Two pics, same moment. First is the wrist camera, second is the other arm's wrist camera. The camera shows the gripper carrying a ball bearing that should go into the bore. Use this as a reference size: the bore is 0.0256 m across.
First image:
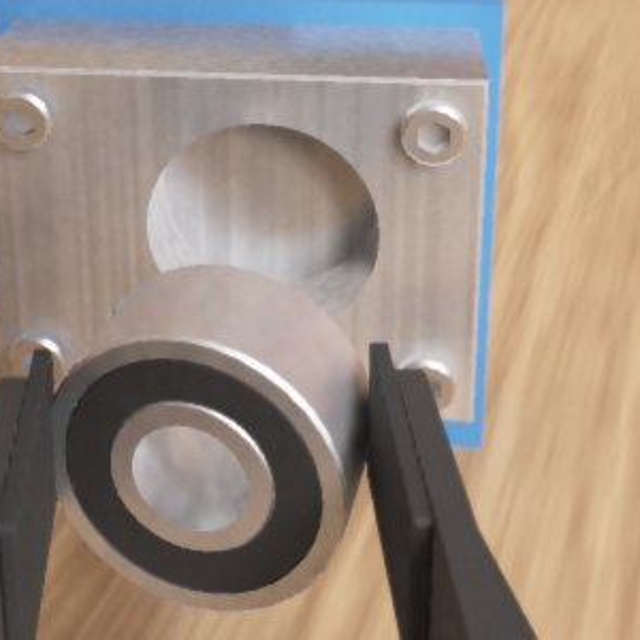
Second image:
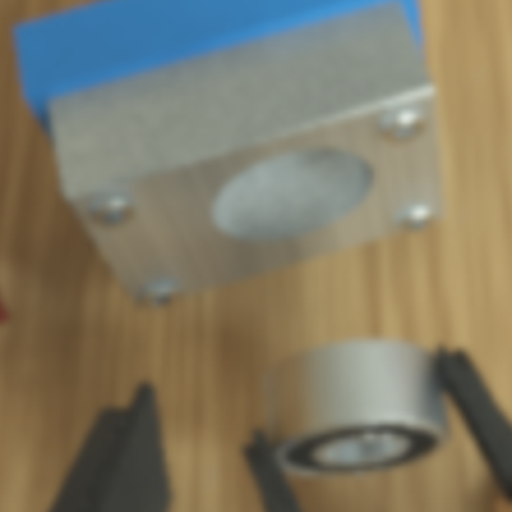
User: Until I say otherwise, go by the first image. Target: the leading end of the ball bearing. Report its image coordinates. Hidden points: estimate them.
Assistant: (230, 395)
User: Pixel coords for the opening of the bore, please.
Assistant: (261, 232)
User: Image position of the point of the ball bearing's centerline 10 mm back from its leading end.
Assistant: (195, 466)
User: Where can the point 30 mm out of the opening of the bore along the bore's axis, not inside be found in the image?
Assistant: (230, 390)
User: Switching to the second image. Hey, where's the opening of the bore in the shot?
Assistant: (294, 196)
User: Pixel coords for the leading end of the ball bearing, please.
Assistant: (351, 374)
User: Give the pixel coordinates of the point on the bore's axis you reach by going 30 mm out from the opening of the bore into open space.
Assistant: (349, 370)
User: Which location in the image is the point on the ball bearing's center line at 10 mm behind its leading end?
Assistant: (360, 439)
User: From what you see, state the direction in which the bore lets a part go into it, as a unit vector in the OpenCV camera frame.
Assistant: [-0.32, -0.77, 0.55]
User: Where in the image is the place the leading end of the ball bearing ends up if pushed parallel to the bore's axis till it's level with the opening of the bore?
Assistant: (295, 196)
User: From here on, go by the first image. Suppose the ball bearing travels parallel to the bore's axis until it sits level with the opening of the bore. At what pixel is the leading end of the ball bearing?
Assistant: (263, 232)
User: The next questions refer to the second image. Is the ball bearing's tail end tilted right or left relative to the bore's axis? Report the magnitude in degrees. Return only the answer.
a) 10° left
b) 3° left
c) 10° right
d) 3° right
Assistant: a
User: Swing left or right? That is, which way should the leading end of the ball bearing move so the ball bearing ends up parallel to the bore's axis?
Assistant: left
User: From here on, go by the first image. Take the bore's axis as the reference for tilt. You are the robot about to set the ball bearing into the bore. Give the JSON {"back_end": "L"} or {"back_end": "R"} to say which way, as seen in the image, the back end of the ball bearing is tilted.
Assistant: {"back_end": "L"}
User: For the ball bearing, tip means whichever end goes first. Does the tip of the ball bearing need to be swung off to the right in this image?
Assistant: No.
